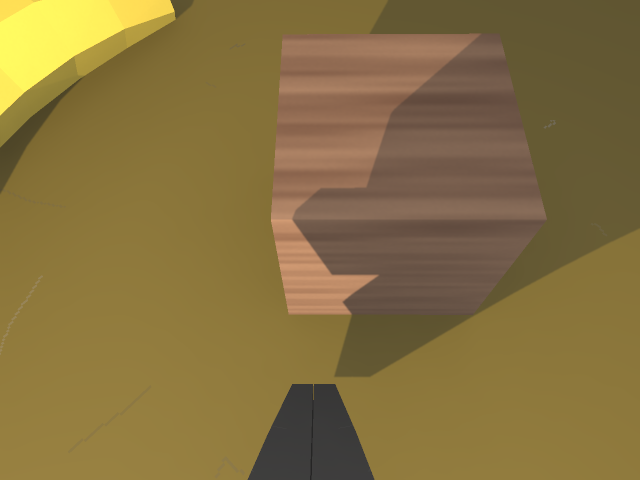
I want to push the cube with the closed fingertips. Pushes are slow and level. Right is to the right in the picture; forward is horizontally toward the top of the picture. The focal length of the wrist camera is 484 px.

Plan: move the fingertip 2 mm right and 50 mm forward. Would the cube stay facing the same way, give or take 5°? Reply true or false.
false
